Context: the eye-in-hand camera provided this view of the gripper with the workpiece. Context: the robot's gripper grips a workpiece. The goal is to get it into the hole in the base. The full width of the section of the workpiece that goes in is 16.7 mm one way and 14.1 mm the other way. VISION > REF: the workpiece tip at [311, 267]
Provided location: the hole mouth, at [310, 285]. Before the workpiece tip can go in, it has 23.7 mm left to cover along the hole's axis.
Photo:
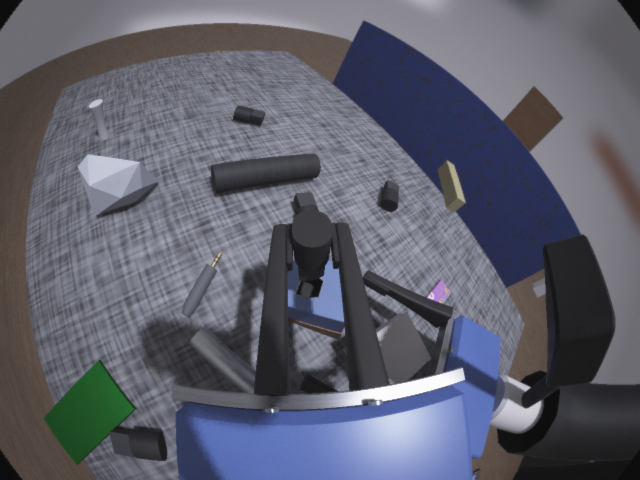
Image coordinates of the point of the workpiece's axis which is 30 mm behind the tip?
[311, 236]

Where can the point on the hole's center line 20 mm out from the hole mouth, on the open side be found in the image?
[310, 271]

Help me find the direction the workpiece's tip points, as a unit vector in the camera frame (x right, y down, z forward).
[-0.04, 0.59, 0.81]

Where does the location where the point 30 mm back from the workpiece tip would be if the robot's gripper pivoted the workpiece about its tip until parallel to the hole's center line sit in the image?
[311, 236]

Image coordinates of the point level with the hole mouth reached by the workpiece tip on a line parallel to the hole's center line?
[310, 284]

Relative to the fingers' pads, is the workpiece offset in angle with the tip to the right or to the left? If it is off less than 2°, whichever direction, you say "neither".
neither

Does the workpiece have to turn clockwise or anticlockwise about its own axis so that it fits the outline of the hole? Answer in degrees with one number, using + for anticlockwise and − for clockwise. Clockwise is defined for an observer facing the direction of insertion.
-20

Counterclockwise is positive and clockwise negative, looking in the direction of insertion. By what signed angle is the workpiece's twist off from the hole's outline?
+20°
